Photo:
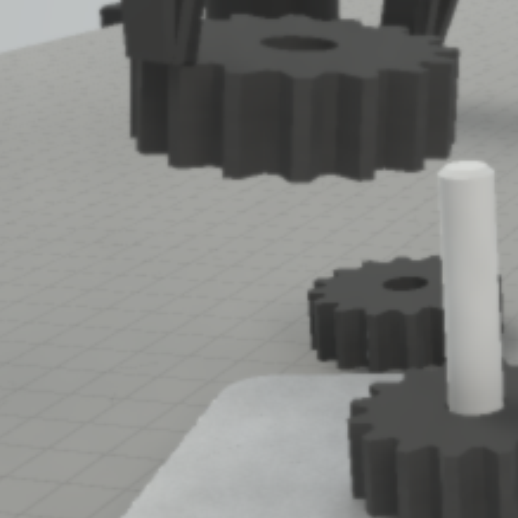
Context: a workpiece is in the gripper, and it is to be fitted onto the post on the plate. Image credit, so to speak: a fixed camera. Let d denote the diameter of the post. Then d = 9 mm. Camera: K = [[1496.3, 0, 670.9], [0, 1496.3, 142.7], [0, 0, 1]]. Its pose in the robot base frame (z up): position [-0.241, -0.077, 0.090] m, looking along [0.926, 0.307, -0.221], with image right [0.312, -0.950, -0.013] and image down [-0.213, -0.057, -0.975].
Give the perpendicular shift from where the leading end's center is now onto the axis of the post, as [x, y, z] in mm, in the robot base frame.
[40.7, -4.8, 0.0]
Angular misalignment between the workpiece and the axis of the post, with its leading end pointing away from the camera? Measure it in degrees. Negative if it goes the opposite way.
3
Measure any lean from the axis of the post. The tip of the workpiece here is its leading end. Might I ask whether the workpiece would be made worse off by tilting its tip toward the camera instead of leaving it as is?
No
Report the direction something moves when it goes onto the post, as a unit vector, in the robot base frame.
[0.00, 0.00, -1.00]
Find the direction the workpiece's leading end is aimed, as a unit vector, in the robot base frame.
[-0.01, 0.10, -0.99]
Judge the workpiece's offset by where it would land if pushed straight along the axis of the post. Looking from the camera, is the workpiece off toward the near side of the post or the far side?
Near side
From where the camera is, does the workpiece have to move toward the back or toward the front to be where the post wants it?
back
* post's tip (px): (465, 165)
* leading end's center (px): (296, 139)
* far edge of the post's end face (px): (464, 160)
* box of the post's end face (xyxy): [444, 160, 486, 170]
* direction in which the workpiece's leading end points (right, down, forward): [-0.09, 0.97, 0.24]
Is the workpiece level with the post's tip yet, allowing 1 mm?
no
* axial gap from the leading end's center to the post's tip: 12.9 mm
